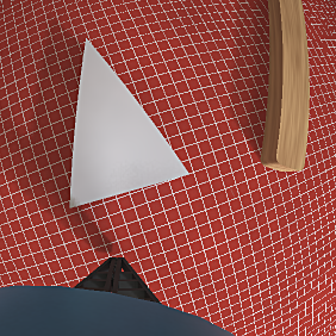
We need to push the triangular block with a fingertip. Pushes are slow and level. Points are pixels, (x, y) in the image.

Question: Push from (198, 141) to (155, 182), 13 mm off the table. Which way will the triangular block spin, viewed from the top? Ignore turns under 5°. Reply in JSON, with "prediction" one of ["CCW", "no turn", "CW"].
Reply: {"prediction": "CW"}
